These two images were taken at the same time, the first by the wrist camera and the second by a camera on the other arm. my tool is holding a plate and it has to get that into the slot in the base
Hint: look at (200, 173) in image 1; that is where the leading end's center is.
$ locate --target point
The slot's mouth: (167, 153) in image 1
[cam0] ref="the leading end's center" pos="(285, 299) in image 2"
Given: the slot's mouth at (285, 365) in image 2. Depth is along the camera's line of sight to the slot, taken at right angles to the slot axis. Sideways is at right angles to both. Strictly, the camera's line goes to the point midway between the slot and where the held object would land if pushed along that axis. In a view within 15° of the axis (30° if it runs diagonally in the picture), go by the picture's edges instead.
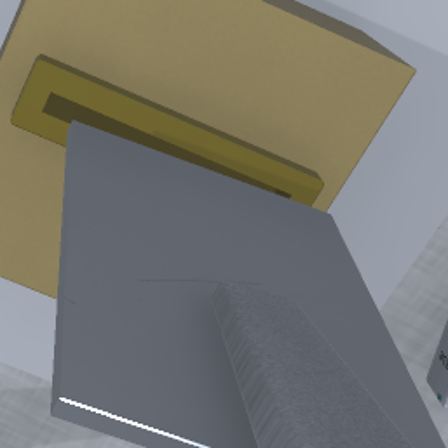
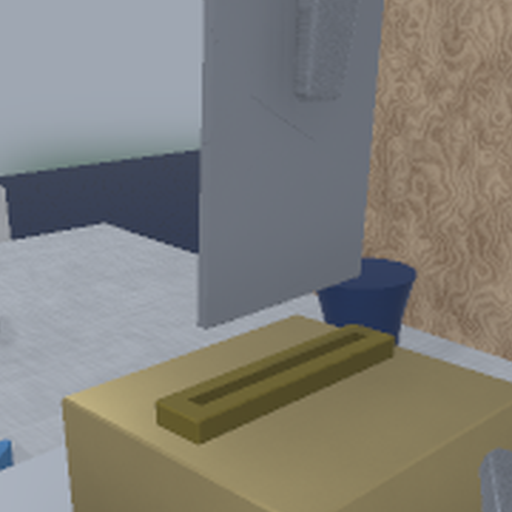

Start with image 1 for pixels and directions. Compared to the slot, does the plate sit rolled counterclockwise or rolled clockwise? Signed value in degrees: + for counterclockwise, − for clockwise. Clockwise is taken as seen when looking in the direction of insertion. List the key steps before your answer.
Across its leading end, its midline runs from (69, 126) to (326, 219)
Matched to the slot, that would run from (72, 120) to (323, 225)
So it's rolled about 3° counterclockwise
So: +3
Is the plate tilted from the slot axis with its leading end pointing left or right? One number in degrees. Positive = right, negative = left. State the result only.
+3
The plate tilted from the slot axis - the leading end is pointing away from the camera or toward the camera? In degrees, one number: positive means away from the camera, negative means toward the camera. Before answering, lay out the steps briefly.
If it were straight, the plate would be seen about 23° from end-on
It's seen about 27° from end-on
Its back end leans 27 - 23 = 4° away from the camera, so its leading end points toward the camera
So: -4
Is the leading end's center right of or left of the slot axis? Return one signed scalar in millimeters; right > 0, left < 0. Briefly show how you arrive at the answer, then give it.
Leading end at (200, 173), slot at (167, 153)
Gap along the axis ≈ 13.9 mm
Pushed straight in, it lands at (190, 147)
Its miss has a component of 23.6 px right
Scale that way ≈ 5.3 px/mm
Offset = 23.6 / 5.3 = 4.5 mm
So: +4.5
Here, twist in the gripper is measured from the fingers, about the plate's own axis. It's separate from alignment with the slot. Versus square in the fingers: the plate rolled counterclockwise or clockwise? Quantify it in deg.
0°
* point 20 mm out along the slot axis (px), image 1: (179, 193)
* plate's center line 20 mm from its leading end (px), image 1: (213, 228)
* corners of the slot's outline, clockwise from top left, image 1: (50, 91), (291, 194), (280, 213), (41, 111)
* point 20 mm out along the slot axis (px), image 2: (283, 279)
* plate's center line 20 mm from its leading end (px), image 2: (290, 212)
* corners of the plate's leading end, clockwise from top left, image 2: (196, 326), (351, 273), (360, 276), (206, 330)
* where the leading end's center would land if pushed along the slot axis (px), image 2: (287, 357)
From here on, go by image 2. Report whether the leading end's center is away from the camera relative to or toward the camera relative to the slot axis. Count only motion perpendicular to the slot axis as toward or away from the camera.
away
